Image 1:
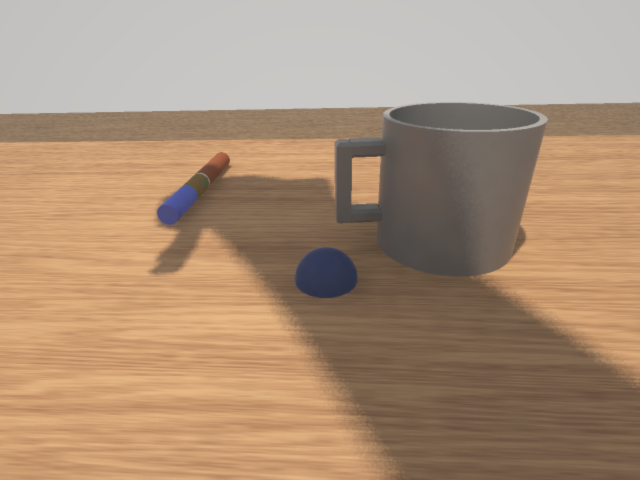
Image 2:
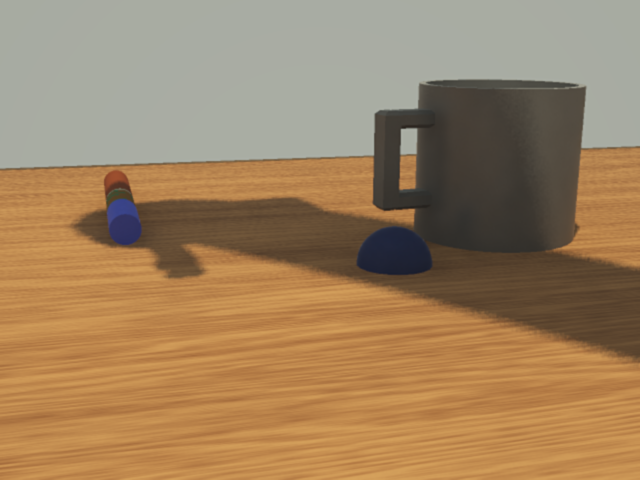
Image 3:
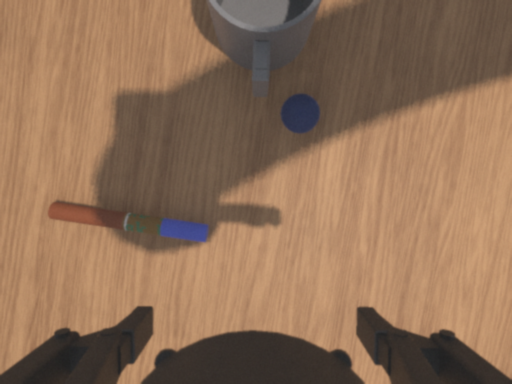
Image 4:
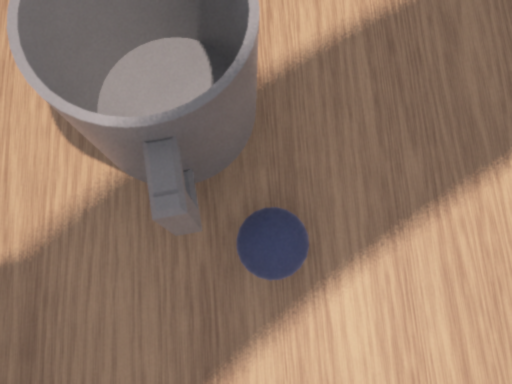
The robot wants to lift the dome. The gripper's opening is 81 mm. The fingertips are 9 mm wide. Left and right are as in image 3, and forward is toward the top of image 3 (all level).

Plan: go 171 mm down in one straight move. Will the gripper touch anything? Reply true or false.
true
